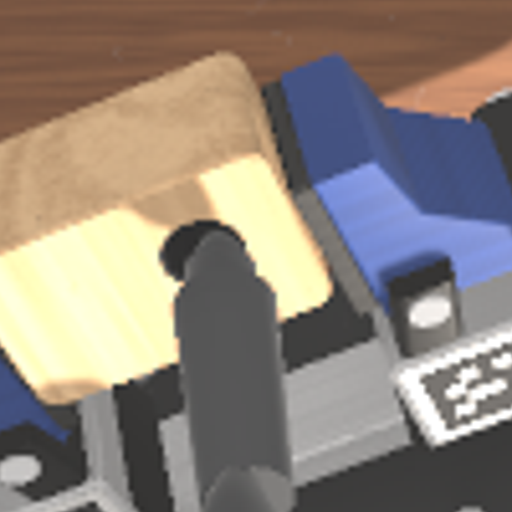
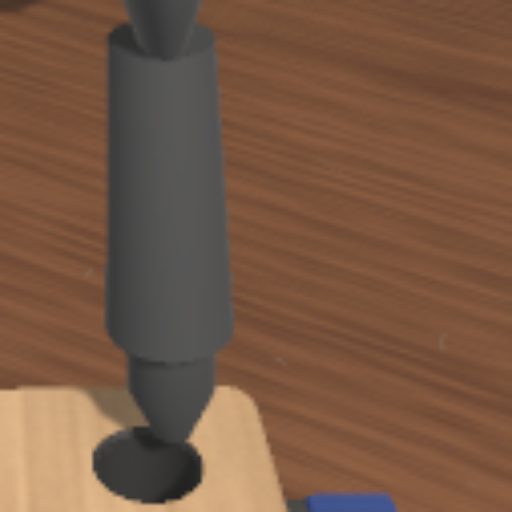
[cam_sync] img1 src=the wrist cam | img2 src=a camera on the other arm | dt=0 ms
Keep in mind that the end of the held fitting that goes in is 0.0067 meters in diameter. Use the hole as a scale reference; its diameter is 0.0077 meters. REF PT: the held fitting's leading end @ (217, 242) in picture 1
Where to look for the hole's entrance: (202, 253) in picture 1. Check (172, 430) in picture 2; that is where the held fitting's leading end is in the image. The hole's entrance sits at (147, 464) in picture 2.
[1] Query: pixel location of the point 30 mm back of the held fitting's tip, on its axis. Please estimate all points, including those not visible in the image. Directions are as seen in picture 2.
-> (161, 53)
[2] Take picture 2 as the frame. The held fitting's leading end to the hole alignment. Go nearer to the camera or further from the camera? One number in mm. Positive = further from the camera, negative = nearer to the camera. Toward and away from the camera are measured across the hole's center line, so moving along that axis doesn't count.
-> -2.1
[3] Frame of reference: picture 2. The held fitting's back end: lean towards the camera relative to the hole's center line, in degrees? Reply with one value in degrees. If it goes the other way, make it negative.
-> -1
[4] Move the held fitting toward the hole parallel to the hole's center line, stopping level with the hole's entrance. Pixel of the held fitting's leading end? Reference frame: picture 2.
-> (172, 447)
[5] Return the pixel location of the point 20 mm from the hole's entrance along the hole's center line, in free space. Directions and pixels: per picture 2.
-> (151, 215)
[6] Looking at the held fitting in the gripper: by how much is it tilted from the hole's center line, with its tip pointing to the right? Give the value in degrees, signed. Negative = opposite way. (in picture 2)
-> 3
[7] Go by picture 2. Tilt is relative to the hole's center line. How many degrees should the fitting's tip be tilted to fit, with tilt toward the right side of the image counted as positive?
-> -3°
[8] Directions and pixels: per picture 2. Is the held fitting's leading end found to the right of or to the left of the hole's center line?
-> right
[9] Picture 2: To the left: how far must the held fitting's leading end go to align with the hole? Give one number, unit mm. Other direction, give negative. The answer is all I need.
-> 1.8
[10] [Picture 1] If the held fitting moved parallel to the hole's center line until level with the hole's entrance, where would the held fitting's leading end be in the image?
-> (215, 232)
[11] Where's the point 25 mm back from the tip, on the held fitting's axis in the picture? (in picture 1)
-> (240, 442)
